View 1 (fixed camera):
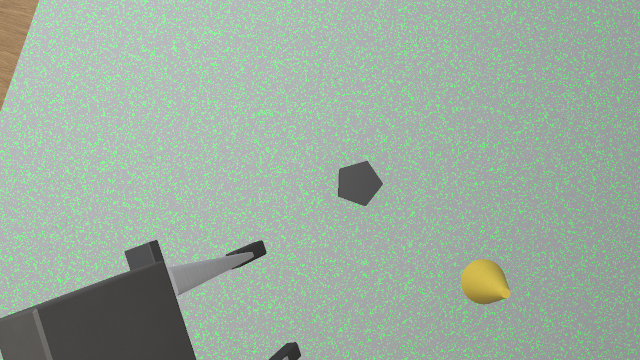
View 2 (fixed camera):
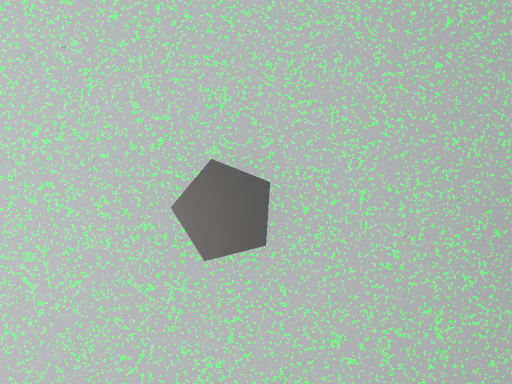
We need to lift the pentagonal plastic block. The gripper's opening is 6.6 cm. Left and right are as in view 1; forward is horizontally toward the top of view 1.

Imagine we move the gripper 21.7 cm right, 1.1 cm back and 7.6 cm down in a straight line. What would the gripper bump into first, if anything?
Nothing
